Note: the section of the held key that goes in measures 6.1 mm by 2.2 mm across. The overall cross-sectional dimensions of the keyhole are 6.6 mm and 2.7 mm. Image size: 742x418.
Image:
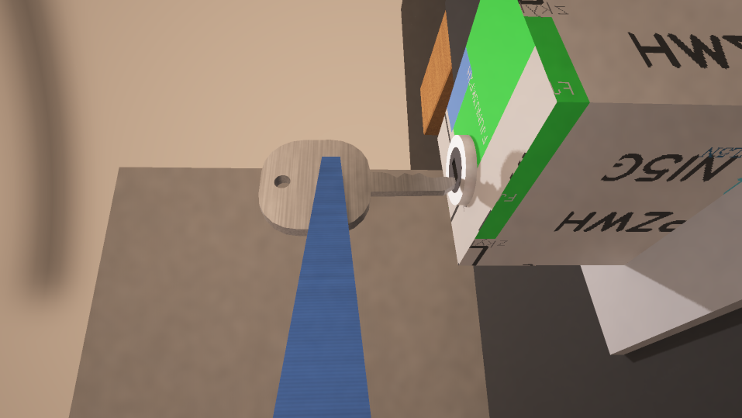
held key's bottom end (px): (454, 183)
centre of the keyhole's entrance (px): (455, 170)
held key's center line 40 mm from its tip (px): (295, 185)
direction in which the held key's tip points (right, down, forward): [1.00, -0.01, 0.03]
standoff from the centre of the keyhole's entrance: 0.12 cm
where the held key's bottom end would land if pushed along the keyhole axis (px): (459, 183)
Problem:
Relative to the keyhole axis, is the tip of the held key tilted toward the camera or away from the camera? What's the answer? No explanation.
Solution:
toward
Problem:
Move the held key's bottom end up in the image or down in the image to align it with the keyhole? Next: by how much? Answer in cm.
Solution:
up, 0.33 cm
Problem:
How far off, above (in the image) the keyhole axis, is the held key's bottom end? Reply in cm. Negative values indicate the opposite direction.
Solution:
-0.33
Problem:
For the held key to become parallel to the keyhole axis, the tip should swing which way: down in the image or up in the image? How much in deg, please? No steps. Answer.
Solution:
down, 1 deg
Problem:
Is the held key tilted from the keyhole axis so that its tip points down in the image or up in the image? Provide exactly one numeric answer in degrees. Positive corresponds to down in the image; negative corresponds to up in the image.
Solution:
-1
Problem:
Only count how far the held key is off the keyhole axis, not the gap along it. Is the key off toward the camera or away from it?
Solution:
toward
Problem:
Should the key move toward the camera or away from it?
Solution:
away
